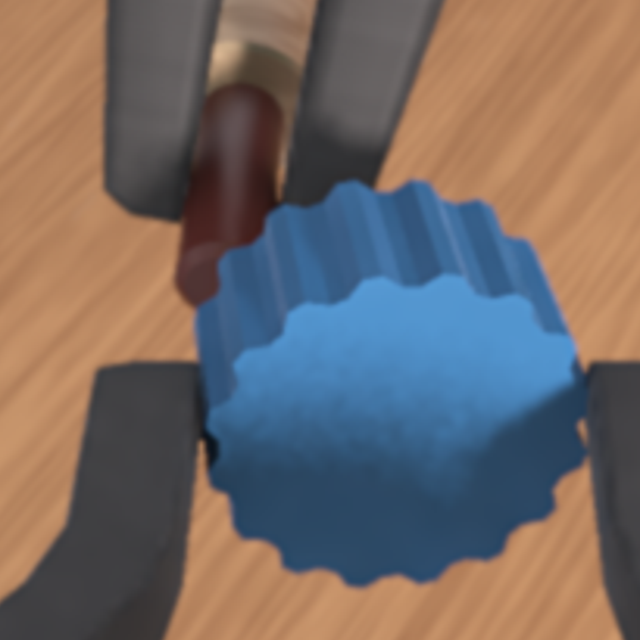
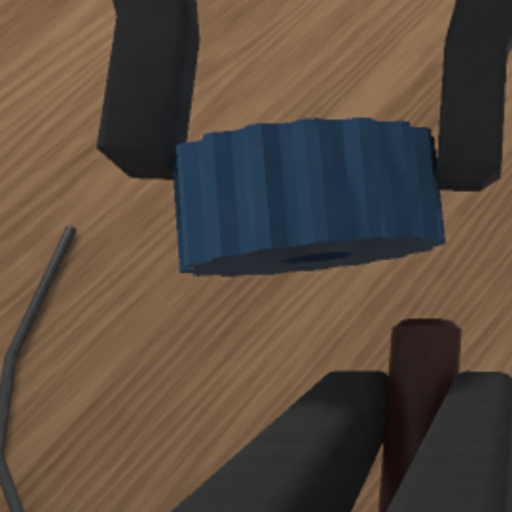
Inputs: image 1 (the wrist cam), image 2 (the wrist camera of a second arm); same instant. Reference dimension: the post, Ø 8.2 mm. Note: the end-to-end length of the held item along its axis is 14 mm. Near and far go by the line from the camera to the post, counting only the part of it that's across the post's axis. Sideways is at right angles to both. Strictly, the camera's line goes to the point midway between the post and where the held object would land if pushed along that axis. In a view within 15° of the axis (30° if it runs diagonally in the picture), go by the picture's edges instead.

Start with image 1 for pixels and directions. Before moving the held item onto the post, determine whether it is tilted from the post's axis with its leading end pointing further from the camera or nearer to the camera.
Further
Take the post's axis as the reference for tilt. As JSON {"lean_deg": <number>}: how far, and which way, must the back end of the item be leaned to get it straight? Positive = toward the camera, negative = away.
{"lean_deg": -6}
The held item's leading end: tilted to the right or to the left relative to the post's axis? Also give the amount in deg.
Left, 9°
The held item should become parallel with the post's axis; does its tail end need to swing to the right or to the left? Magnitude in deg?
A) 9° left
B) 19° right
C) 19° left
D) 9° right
A
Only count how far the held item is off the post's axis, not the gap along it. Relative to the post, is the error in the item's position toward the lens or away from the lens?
Toward the lens
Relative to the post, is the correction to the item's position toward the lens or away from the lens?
Away from the lens
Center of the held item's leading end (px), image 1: [374, 337]
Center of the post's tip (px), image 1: [221, 287]
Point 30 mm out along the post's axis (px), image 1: [191, 543]
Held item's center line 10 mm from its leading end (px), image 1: [394, 410]
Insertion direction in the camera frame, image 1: [0.00, -0.62, 0.79]
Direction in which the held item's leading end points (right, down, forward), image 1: [-0.16, -0.54, 0.83]
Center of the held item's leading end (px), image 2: [318, 257]
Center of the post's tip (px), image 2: [427, 321]
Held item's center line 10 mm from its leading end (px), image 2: [311, 176]
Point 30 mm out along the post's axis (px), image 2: [442, 89]
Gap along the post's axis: 0.75 cm
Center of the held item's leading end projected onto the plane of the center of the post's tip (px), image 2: [312, 319]
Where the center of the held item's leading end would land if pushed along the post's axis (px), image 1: [375, 280]
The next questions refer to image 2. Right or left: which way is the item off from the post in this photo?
It's off to the left.
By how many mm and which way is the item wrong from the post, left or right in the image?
12.9 mm left
